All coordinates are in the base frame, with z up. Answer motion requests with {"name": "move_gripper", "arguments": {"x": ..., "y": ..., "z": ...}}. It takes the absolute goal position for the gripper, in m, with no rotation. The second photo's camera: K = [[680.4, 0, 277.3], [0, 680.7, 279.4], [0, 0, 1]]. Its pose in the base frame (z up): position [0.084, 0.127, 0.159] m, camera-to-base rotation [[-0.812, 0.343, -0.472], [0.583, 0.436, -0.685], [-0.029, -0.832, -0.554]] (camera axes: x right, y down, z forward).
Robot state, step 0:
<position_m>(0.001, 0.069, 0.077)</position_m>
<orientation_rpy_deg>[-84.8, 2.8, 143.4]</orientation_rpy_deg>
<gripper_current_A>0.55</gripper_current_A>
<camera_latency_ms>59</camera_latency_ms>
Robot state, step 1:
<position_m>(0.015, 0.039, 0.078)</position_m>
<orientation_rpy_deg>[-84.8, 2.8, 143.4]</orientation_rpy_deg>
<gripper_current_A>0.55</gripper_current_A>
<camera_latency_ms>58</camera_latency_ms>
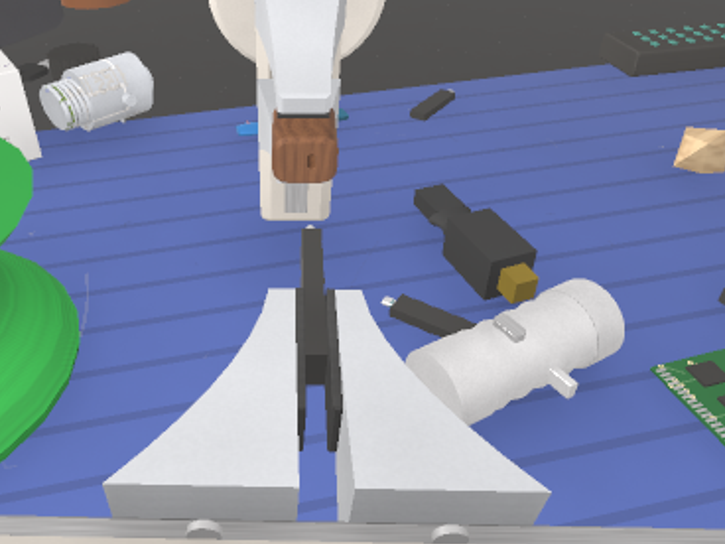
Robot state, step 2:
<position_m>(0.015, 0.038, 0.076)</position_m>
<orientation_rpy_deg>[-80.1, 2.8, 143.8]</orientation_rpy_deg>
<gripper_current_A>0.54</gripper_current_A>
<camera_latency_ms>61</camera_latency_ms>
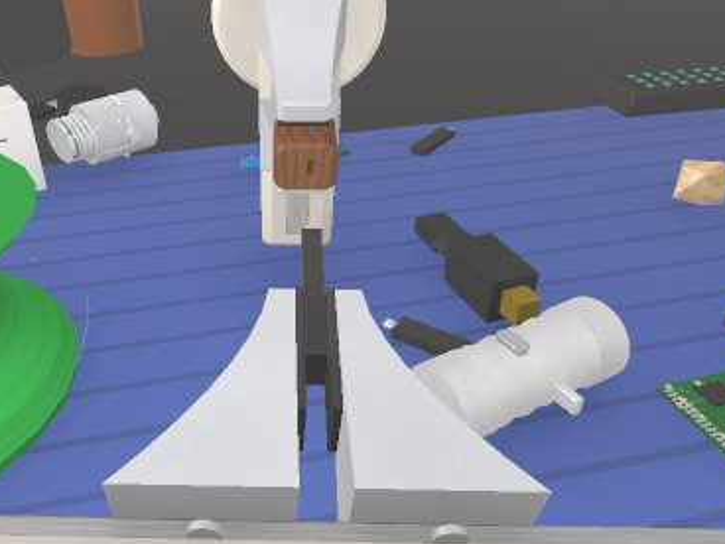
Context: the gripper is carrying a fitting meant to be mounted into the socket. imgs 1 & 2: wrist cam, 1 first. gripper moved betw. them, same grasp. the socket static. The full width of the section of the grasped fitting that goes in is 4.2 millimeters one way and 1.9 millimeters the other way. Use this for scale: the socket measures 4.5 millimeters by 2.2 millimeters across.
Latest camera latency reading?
61 ms
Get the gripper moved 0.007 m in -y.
{"name": "move_gripper", "arguments": {"x": 0.015, "y": 0.031, "z": 0.076}}
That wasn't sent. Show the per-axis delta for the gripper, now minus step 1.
(0.000, -0.001, -0.002)
